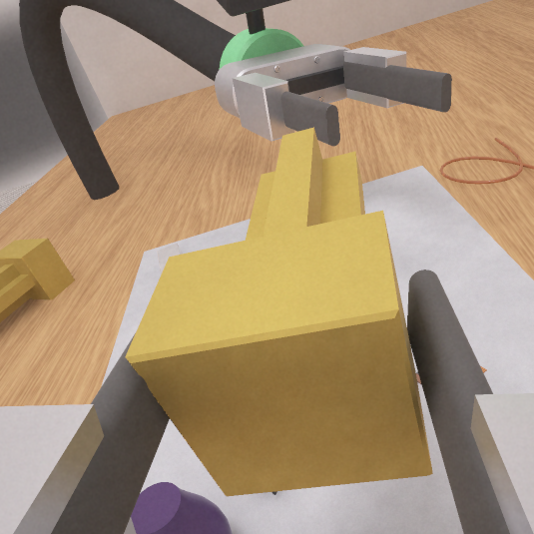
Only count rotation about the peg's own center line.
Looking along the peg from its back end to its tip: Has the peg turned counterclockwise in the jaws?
yes
